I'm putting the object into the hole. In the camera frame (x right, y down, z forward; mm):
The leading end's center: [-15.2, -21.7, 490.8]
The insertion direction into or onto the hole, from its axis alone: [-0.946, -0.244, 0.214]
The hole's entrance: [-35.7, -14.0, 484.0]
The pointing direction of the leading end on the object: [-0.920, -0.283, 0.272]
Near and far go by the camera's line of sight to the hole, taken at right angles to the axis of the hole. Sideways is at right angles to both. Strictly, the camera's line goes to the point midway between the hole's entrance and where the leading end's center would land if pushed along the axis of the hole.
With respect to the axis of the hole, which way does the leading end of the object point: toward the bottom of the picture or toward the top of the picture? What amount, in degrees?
2 deg up

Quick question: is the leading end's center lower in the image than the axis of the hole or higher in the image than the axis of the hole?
Higher

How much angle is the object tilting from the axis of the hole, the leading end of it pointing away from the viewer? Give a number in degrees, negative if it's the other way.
3

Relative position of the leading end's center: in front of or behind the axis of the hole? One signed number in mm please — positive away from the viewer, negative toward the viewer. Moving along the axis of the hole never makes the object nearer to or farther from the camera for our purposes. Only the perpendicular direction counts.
10.8
